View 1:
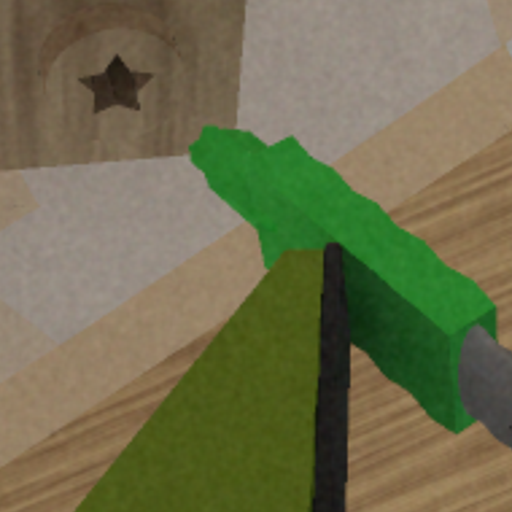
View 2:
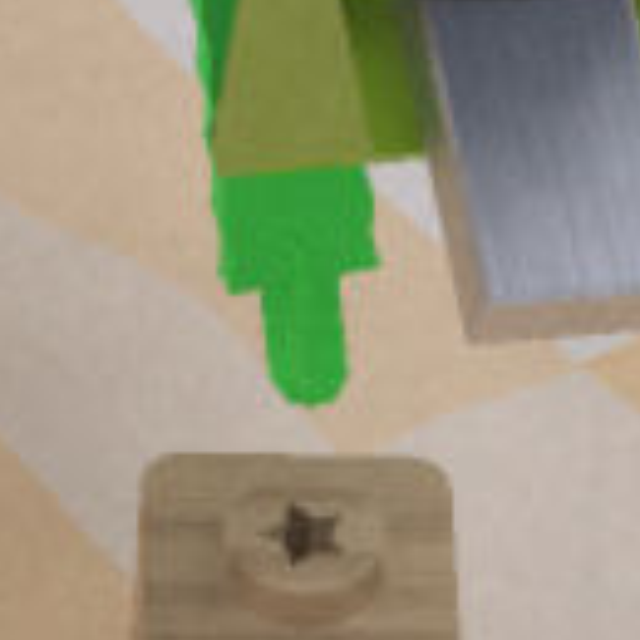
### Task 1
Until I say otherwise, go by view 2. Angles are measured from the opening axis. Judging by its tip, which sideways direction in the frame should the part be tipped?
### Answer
Left
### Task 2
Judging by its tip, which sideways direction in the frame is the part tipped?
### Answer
Right
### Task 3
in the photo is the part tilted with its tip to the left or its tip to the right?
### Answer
right
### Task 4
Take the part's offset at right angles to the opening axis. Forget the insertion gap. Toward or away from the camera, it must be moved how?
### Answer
Toward the camera
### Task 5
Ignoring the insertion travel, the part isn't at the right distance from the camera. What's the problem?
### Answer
It's too far from the camera.
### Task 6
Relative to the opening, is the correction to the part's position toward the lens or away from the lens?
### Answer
Toward the lens
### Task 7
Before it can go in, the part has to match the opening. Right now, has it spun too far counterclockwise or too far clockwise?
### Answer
counterclockwise
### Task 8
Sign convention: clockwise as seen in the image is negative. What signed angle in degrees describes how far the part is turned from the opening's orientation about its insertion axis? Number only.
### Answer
11
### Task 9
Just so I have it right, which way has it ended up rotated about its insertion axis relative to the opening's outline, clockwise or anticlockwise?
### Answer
Anticlockwise
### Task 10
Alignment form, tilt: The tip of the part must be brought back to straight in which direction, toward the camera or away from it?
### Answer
The tip must be brought back 19° away from the camera.
